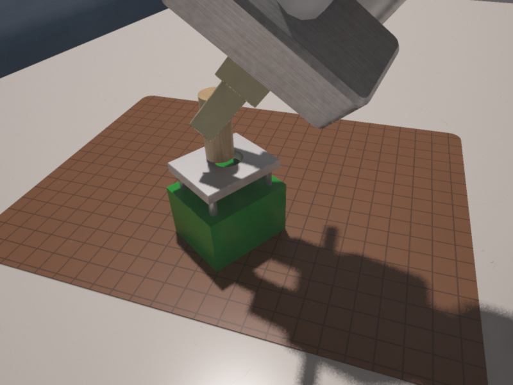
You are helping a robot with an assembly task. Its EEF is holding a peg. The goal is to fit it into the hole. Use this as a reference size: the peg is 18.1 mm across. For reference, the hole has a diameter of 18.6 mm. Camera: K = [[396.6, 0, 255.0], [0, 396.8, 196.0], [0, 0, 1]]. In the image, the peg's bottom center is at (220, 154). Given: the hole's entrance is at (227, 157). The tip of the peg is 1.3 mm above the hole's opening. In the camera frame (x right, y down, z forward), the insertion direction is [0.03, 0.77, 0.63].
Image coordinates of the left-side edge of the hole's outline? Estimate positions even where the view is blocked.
(212, 159)
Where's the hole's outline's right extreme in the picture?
(242, 156)
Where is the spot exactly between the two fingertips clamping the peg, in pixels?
(210, 118)
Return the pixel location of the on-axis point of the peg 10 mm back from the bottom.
(218, 141)
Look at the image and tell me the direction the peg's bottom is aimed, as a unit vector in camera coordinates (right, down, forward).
[0.03, 0.77, 0.63]
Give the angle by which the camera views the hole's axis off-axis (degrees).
56 degrees
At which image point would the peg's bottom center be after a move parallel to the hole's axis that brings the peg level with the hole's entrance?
(220, 156)
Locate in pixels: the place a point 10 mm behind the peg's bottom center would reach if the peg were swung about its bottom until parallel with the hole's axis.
(218, 141)
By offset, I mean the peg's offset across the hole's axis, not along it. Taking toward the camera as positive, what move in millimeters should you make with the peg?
2.0 mm
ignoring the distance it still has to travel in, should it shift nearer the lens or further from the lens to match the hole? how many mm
nearer the lens, 2.0 mm
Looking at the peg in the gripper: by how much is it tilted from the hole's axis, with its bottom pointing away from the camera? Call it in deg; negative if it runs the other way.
0
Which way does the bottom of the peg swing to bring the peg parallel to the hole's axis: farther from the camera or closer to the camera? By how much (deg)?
0 degrees
